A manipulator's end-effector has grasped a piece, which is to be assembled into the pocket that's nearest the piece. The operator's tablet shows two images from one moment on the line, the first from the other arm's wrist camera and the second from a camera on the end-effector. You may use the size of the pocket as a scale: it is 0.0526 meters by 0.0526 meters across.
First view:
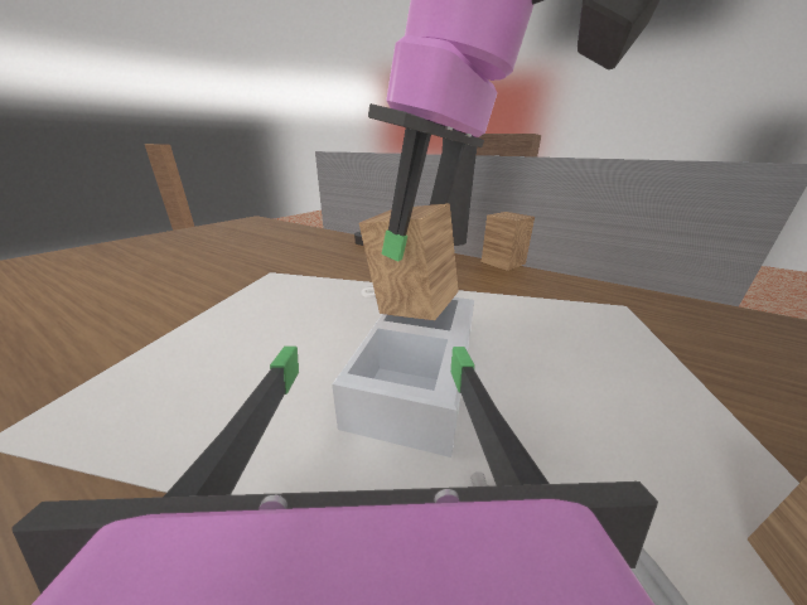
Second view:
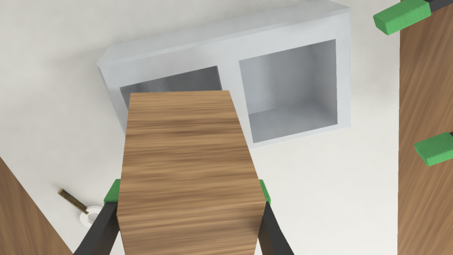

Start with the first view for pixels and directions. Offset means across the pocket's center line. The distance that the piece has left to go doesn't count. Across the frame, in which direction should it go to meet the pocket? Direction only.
right

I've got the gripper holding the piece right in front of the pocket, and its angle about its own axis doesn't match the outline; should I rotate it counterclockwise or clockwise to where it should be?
Rotate it 14° counterclockwise.

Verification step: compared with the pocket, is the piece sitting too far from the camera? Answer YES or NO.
YES

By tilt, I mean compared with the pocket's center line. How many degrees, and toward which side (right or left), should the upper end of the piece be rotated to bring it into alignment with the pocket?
10° to the right
